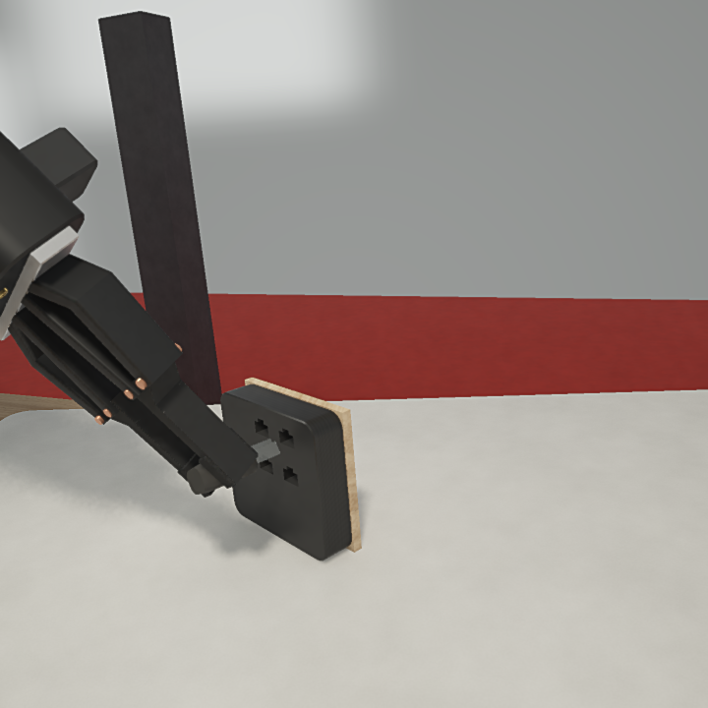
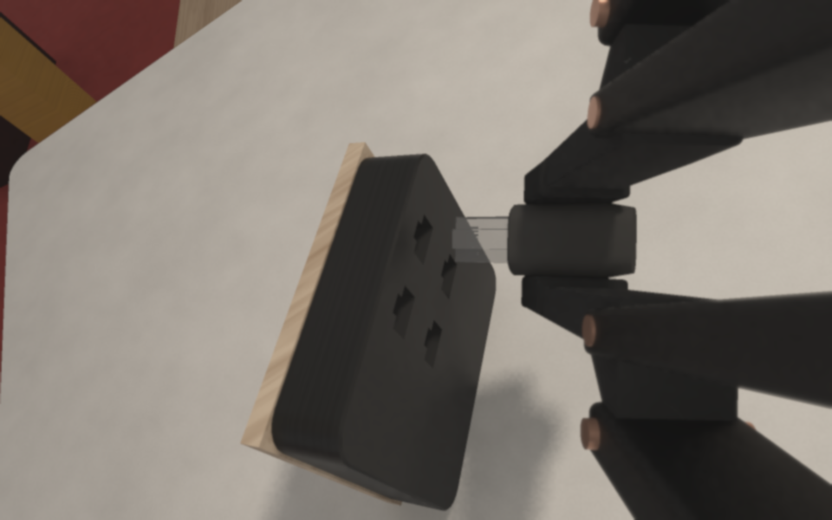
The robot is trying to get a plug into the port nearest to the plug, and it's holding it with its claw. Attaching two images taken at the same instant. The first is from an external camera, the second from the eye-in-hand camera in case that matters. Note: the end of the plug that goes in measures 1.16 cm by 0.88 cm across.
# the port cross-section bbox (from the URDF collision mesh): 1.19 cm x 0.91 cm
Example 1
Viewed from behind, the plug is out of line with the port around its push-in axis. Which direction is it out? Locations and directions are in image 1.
Counterclockwise
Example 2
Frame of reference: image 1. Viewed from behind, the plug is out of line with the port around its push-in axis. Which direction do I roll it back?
Clockwise
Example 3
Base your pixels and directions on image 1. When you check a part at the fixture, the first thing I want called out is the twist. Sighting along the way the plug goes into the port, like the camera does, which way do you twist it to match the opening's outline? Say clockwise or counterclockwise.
clockwise
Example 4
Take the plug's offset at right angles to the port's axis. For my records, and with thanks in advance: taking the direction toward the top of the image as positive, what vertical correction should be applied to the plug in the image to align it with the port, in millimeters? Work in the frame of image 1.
+2.0 mm
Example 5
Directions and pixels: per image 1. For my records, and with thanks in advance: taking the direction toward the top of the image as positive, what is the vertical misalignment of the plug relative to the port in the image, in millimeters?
-2.0 mm
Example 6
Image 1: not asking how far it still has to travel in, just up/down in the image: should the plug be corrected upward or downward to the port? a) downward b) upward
b
